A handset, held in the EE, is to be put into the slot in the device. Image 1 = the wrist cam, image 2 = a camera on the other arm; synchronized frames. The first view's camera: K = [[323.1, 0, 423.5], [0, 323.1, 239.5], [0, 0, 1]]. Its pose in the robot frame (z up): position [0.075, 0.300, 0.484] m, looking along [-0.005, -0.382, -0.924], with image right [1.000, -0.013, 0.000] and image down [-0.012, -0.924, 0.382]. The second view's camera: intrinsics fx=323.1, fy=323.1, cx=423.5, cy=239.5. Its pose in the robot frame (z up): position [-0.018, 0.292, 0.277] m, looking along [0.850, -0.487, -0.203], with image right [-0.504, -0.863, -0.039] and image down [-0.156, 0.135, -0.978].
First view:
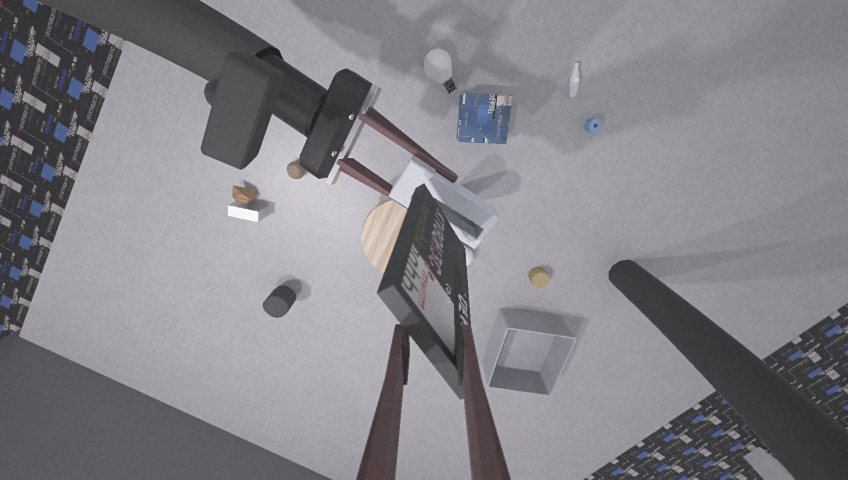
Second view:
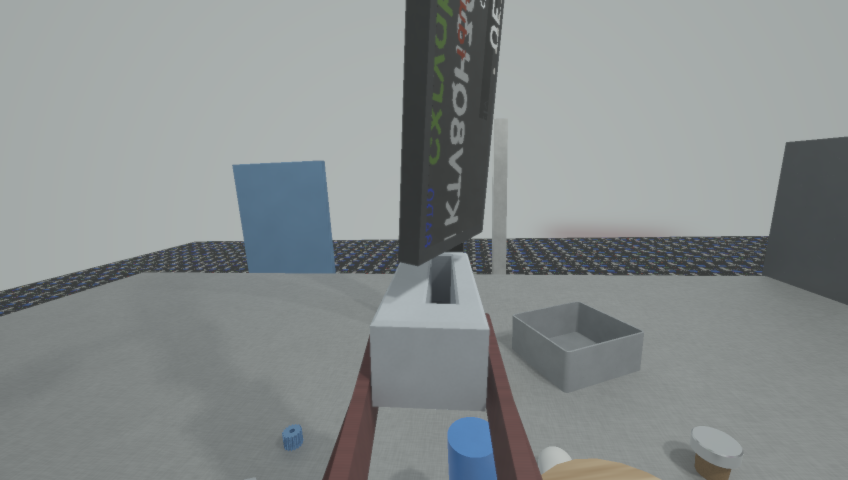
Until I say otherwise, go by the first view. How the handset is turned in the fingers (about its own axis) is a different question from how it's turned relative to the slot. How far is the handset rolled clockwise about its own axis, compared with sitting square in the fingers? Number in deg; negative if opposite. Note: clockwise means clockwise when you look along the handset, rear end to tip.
-31

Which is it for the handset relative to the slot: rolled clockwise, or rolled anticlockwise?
Clockwise

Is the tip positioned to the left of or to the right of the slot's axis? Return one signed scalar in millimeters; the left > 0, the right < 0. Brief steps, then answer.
Tip at (441, 219), slot at (448, 214)
Gap along the axis ≈ 13.8 mm
Pushed straight in, it lands at (440, 213)
Its miss has a component of 7.2 px to the left
Scale that way ≈ 1.24 px/mm
Offset = 7.2 / 1.24 = 5.8 mm
Answer: 5.8

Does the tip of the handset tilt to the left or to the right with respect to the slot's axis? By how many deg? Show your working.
Tip at (441, 219)
50 mm back along its center line: (438, 248)
If it were straight, that would be at (443, 247)
The difference has a component of 4.9 px to the left
At about 1.59 px/mm, that's 4.9 / 1.59 = 3.1 mm
Its rear end leans asin(3.1 / 50) = 4° that way, so its tip points to the right
Answer: Right, 4°

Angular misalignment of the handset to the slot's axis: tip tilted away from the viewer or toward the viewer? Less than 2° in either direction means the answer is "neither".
neither

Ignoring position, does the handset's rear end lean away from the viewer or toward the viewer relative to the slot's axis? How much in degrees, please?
Away, 1°
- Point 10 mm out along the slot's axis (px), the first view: (448, 218)
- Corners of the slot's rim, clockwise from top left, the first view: (417, 187), (484, 229), (476, 239), (410, 198)
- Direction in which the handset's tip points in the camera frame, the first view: [0.08, -0.43, 0.90]
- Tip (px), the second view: (448, 244)
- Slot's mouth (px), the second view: (441, 272)
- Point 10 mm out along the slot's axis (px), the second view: (441, 250)
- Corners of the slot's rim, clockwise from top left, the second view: (431, 253), (451, 254), (456, 303), (425, 302)
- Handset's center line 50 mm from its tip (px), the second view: (457, 112)
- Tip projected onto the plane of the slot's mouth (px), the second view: (447, 276)

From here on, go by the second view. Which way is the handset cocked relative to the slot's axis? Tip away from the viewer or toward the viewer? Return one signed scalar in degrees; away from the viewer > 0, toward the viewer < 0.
2

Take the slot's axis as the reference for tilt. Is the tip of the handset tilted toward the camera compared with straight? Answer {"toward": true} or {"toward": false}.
{"toward": false}
